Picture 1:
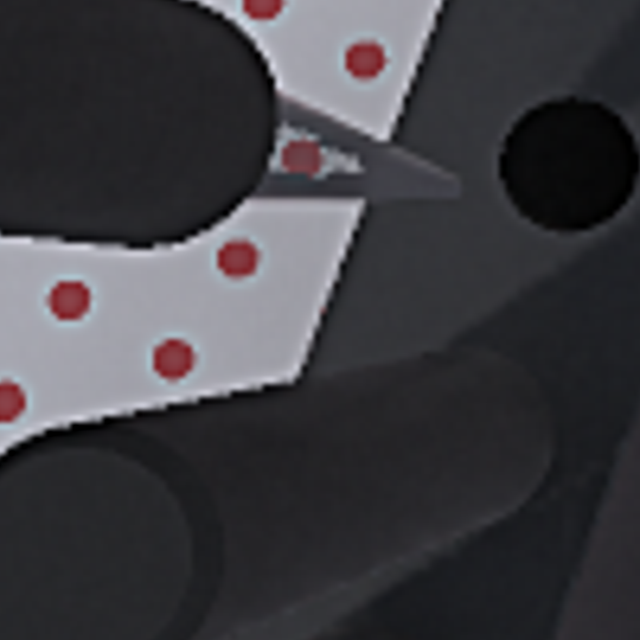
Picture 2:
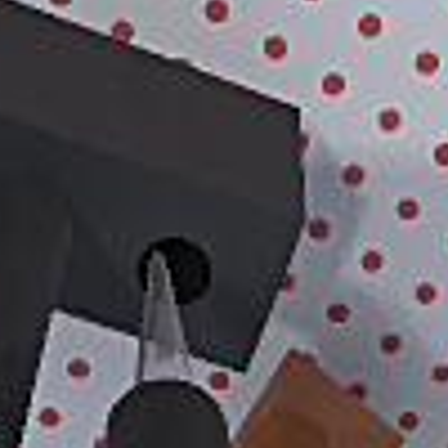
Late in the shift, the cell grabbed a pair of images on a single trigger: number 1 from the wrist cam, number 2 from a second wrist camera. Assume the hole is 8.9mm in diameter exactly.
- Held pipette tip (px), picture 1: (450, 187)
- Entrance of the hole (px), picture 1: (569, 164)
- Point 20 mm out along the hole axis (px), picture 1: (482, 161)
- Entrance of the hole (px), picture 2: (174, 272)
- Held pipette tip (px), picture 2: (157, 258)
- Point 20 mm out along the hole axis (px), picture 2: (167, 339)
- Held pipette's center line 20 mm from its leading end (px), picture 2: (161, 327)
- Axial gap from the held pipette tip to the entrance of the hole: 0.87 cm
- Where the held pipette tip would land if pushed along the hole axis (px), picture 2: (161, 231)
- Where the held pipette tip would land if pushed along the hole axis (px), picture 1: (489, 187)
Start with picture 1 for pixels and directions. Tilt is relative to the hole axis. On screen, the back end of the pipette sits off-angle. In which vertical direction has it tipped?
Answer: Up
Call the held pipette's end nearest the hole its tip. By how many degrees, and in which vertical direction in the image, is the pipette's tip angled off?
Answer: 4° down
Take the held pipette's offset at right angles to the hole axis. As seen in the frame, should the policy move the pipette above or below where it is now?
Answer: Above
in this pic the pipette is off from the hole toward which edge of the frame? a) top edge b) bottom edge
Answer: b
